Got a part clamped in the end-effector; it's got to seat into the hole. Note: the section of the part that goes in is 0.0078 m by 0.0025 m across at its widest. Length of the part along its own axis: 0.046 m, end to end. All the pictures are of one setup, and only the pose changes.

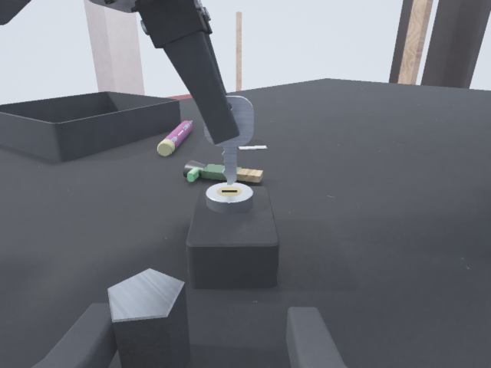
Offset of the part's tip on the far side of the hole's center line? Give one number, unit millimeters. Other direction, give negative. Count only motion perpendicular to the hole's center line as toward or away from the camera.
0.0
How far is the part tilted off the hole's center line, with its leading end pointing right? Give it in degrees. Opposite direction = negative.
0

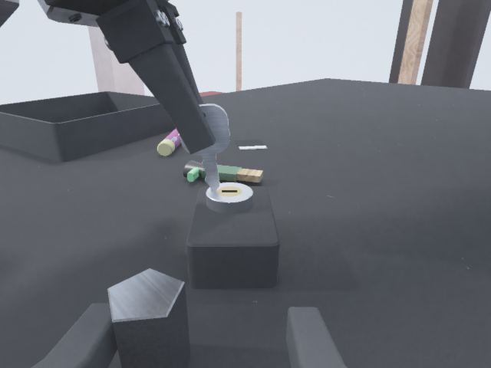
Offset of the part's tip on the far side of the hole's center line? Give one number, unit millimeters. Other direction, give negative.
0.7
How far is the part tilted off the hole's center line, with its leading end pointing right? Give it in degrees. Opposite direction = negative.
6

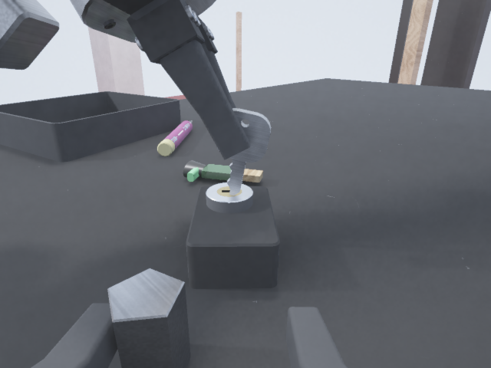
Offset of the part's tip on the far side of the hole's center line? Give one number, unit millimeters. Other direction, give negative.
-4.3
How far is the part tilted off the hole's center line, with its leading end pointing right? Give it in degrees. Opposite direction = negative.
-9

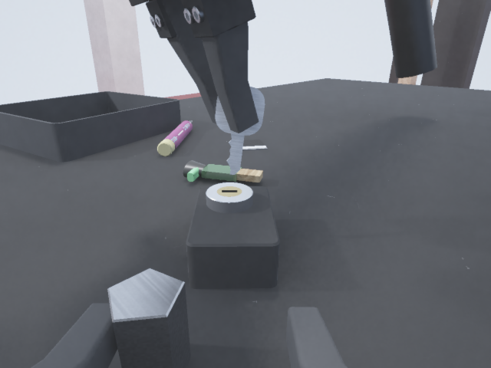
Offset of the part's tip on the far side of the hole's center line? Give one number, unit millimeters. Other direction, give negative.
2.3
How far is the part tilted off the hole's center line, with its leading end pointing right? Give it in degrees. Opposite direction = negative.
-7

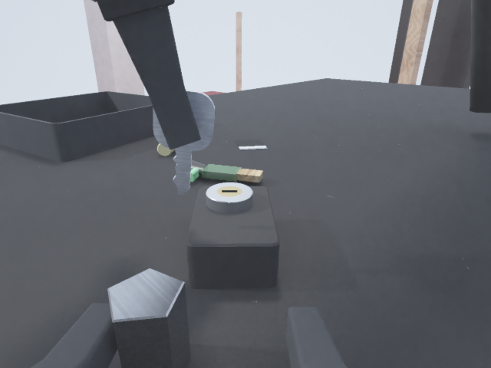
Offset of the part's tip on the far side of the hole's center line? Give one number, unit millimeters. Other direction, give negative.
-23.2
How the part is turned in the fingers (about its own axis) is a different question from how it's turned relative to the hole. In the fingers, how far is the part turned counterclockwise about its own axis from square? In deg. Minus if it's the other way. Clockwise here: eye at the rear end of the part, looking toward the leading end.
-13
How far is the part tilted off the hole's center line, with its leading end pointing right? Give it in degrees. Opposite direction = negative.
-7

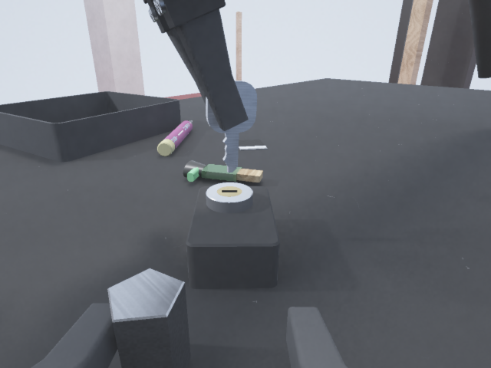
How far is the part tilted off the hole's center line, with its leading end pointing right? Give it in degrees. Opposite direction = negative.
-2

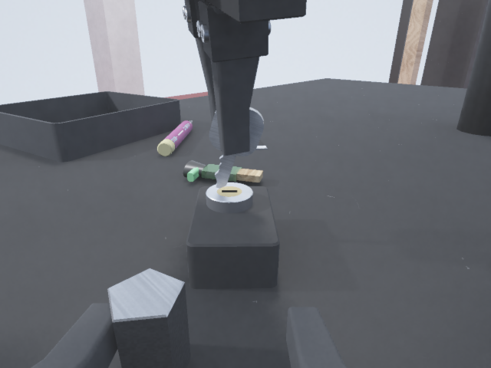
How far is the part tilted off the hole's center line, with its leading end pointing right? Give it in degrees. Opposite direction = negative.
-17

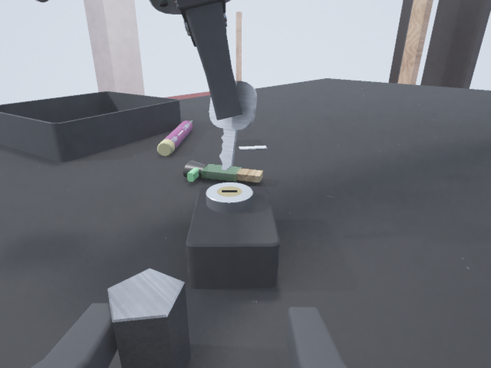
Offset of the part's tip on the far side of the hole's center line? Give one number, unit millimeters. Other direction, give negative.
2.5
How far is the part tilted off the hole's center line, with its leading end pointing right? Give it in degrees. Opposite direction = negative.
-8
